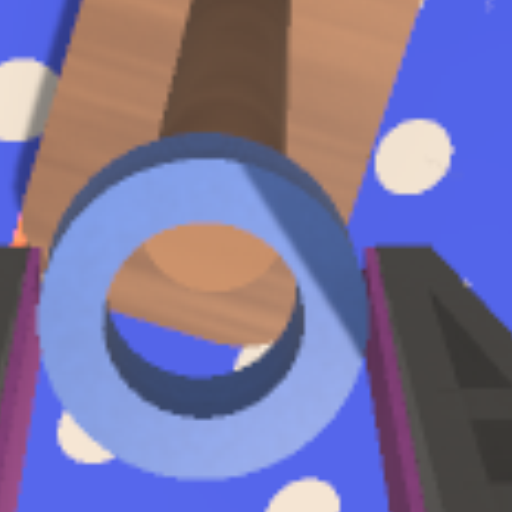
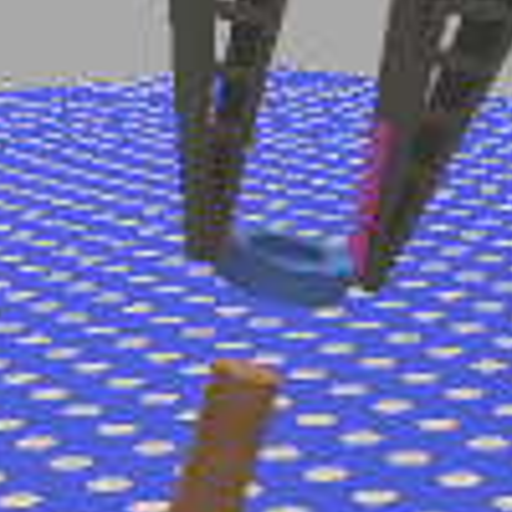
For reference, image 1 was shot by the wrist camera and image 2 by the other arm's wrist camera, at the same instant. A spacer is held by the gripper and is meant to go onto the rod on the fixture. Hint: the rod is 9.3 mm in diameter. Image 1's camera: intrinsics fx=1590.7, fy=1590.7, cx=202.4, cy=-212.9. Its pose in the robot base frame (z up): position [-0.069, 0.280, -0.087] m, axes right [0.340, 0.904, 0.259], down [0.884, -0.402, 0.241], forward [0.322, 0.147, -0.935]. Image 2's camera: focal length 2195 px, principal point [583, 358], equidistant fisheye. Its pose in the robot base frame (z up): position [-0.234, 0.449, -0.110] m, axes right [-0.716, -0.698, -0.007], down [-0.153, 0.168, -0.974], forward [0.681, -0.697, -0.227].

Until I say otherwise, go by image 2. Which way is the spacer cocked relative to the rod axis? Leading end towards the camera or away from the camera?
Away

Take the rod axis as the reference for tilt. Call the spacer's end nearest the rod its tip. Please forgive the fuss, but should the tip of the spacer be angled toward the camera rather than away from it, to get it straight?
Yes

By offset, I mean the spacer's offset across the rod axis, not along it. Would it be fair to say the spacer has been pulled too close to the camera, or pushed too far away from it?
pulled

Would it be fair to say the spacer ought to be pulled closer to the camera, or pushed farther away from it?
pushed
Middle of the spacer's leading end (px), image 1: [201, 284]
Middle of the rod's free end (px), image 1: [212, 223]
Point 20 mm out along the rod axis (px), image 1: [190, 388]
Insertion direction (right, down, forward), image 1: [0.06, -0.15, 0.99]
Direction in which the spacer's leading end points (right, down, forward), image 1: [-0.03, -0.08, 1.00]
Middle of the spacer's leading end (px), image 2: [279, 284]
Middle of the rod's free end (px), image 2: [247, 370]
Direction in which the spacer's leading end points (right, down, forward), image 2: [-0.27, 0.92, 0.27]
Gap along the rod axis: 12 mm
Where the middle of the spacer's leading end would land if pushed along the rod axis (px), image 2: [250, 374]
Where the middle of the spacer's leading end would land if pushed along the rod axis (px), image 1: [213, 194]

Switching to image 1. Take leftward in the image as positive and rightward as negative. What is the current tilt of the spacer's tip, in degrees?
5°

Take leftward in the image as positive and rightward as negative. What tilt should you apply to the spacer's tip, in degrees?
-5°
